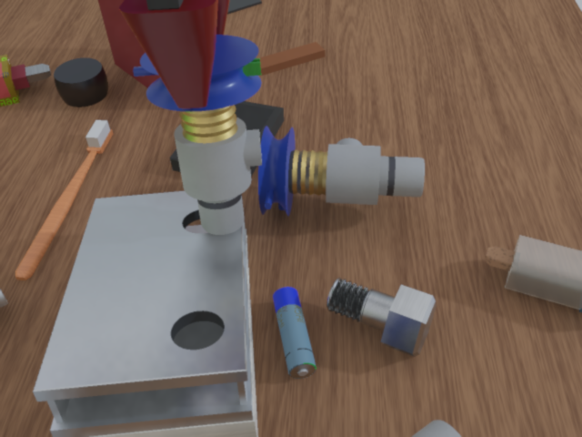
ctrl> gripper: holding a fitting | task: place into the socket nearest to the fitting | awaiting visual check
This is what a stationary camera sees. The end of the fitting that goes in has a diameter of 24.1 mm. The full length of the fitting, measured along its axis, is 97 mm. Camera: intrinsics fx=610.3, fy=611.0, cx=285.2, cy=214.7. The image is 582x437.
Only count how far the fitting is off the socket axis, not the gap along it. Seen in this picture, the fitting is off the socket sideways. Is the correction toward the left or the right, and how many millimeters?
Toward the left, 10.6 mm
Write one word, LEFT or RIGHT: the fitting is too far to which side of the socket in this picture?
RIGHT
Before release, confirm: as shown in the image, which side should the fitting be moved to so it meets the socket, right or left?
Left
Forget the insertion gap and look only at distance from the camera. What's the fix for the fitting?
Move it away from the camera.
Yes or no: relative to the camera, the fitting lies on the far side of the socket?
No
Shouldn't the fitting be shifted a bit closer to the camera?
No
